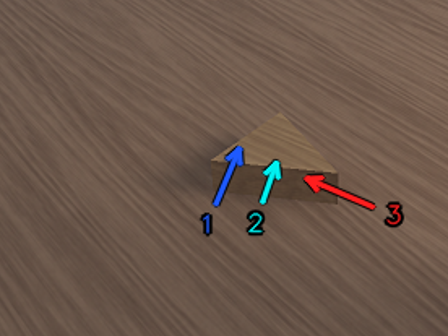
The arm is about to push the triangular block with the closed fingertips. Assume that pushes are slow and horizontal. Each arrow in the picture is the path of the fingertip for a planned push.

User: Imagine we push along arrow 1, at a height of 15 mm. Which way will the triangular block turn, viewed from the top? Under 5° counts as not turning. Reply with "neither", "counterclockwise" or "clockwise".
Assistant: clockwise
